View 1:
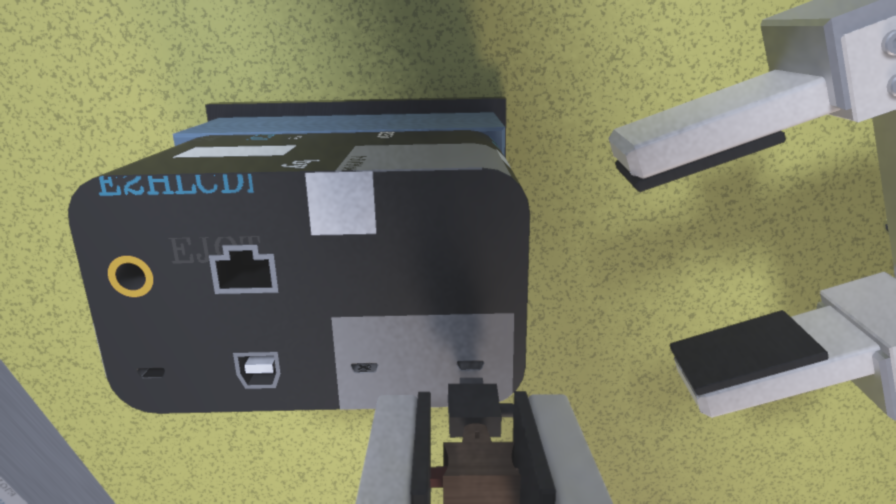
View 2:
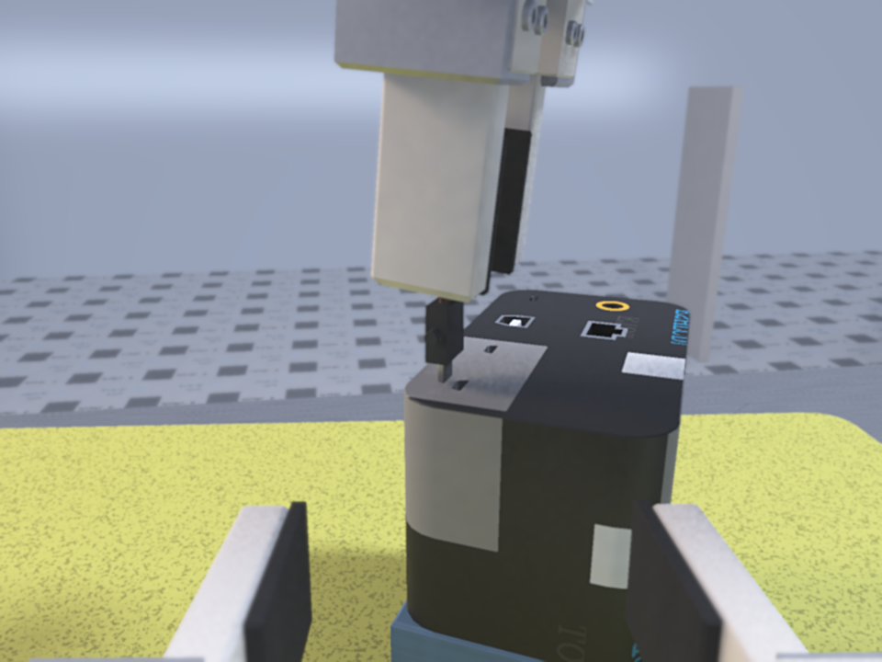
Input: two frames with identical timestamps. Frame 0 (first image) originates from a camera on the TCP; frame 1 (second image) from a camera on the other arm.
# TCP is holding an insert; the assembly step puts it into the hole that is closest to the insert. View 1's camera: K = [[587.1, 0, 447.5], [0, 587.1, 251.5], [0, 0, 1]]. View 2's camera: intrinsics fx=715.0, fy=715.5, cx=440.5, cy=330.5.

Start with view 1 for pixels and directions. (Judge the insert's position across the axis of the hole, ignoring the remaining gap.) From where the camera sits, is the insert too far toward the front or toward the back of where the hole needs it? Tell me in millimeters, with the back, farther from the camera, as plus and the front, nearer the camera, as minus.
+3 mm
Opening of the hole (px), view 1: (470, 365)
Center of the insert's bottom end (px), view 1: (471, 380)
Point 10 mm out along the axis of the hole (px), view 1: (472, 389)
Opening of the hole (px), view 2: (459, 384)
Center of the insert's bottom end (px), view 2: (444, 378)
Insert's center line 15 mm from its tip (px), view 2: (445, 314)
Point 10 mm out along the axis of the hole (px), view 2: (460, 342)
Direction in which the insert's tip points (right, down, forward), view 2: [0.00, 0.95, 0.32]
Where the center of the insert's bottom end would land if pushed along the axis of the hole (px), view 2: (444, 382)
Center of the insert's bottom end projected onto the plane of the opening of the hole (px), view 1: (470, 378)
